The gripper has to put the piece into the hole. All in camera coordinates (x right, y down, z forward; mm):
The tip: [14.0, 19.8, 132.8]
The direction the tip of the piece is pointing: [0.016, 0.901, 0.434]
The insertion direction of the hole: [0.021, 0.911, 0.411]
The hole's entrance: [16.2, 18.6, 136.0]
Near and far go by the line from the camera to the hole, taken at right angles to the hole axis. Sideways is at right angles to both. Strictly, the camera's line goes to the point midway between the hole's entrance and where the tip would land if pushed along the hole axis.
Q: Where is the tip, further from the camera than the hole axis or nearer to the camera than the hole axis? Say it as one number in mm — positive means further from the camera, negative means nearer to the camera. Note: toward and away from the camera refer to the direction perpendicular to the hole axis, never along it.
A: -4

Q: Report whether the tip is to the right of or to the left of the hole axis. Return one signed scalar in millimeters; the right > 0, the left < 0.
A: -2

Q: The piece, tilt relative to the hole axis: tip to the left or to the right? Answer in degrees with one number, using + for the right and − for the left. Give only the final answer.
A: 0

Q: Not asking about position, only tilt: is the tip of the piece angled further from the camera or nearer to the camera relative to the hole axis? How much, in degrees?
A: Further, 1°
